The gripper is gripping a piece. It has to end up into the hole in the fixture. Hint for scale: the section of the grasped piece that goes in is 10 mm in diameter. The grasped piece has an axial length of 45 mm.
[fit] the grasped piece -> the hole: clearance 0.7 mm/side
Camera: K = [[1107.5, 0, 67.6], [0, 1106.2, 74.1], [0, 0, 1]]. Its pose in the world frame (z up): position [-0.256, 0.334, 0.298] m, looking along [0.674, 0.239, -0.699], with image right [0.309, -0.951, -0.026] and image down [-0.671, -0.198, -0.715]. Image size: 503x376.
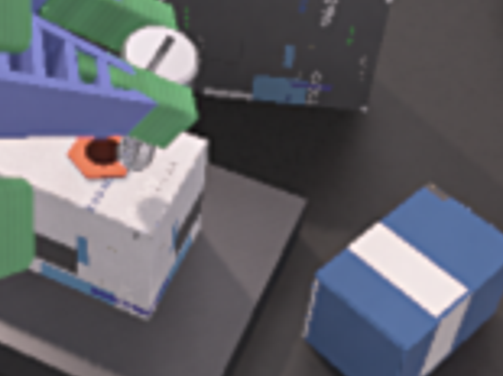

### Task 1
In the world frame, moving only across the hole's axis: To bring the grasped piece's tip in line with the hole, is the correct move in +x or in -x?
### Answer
+x

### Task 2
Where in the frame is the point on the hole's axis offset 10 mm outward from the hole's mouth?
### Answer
[103, 127]

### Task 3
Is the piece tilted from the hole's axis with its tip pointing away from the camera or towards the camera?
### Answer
Away

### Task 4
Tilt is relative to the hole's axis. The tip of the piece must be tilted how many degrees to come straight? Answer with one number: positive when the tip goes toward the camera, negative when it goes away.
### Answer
+7°

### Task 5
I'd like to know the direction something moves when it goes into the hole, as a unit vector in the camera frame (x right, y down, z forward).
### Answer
[0.03, 0.71, 0.70]

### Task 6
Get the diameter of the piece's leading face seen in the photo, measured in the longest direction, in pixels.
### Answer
35 px

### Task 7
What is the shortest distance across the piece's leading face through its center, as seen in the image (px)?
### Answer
29 px

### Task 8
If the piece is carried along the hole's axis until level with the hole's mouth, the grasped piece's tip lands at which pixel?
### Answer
[134, 180]

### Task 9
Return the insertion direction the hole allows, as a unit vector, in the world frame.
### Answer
[0.00, 0.00, -1.00]

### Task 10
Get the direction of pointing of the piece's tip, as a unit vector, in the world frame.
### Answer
[0.09, 0.15, -0.98]

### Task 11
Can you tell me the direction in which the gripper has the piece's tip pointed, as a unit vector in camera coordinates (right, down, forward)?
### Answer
[-0.09, 0.62, 0.78]

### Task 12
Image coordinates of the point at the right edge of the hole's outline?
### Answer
[123, 151]

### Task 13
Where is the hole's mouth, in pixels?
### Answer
[103, 151]

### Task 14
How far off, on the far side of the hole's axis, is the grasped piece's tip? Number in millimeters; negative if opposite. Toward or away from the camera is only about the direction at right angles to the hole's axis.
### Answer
-11

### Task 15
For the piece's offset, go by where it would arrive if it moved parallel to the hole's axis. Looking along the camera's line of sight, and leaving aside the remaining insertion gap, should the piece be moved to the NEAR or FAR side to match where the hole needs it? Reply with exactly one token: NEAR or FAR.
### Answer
FAR

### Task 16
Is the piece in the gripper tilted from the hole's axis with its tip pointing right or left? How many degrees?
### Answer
Left, 7°

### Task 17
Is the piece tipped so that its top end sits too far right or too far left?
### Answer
right

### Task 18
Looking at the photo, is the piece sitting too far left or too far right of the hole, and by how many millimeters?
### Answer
Too far right, 9 mm

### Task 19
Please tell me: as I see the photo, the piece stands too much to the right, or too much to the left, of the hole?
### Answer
Too much to the right

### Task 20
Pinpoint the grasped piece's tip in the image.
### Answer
[135, 157]

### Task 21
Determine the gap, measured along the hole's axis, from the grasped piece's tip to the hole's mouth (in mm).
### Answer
10 mm
